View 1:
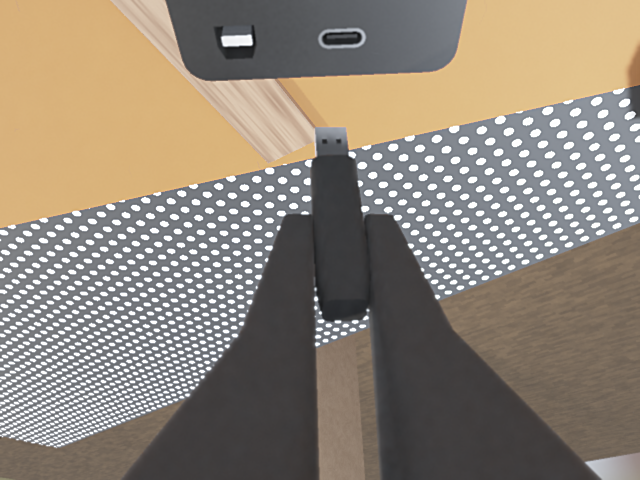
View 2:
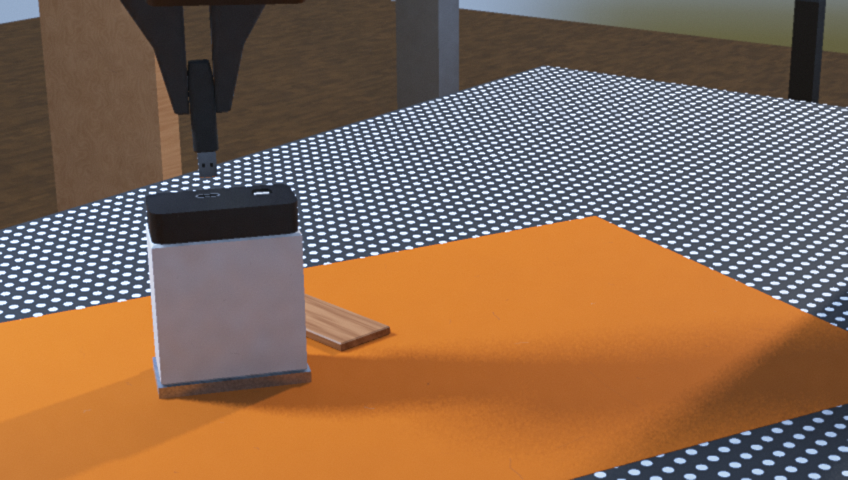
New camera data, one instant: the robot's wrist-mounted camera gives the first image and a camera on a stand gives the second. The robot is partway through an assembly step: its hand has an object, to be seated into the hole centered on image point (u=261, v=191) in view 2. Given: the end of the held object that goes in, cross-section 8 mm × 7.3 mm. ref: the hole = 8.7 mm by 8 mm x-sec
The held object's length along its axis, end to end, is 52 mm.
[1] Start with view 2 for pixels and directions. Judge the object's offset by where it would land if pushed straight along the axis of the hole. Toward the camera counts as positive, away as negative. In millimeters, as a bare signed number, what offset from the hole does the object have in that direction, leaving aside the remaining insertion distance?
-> -24.7
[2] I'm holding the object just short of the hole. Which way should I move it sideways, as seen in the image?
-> Right.
